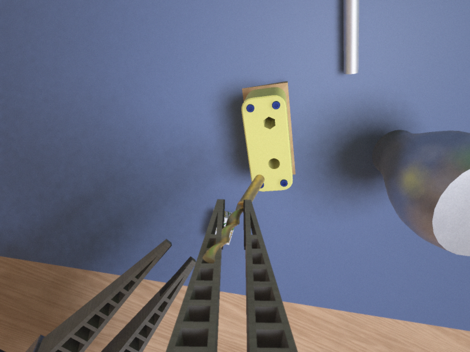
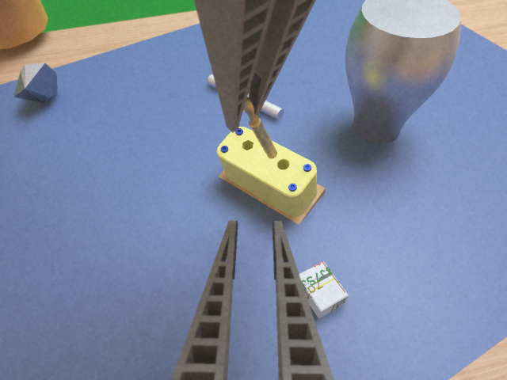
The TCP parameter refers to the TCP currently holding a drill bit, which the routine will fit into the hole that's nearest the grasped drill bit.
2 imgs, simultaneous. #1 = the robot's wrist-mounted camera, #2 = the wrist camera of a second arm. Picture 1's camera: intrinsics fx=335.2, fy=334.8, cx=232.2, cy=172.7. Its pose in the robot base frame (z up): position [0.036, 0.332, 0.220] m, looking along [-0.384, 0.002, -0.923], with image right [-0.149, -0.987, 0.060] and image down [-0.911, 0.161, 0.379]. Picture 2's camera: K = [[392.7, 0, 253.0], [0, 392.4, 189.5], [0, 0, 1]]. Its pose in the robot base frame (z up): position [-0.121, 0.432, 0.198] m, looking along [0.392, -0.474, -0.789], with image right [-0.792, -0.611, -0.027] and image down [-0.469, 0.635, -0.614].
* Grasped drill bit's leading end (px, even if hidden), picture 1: [260, 178]
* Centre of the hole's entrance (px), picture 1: [273, 163]
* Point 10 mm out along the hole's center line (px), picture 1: [273, 170]
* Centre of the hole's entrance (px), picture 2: [283, 164]
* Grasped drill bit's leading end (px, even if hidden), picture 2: [272, 154]
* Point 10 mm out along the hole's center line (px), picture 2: [281, 154]
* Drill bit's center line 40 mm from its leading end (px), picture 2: [250, 113]
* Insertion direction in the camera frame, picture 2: [0.15, 0.47, 0.87]
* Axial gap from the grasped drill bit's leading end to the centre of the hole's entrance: 20 mm
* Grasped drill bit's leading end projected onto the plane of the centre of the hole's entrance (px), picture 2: [276, 173]
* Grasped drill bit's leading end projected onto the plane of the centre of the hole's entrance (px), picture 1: [262, 165]
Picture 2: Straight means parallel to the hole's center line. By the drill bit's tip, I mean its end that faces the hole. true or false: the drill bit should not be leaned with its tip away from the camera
true
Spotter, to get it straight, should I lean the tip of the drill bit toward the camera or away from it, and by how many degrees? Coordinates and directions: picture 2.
Toward the camera, 6.1°
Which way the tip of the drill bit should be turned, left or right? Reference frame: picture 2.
It should be turned to the left.
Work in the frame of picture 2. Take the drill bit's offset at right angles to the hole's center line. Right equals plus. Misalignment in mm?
-5 mm
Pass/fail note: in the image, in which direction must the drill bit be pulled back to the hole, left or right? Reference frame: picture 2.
Right
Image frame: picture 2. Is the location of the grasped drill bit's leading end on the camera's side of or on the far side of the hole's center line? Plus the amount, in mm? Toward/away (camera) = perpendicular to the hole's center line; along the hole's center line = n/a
Camera's side, 5 mm
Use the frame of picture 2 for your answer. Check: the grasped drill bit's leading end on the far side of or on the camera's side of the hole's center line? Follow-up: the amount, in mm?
Camera's side, 5 mm
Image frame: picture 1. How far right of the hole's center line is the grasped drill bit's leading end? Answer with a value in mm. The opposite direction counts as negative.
-7
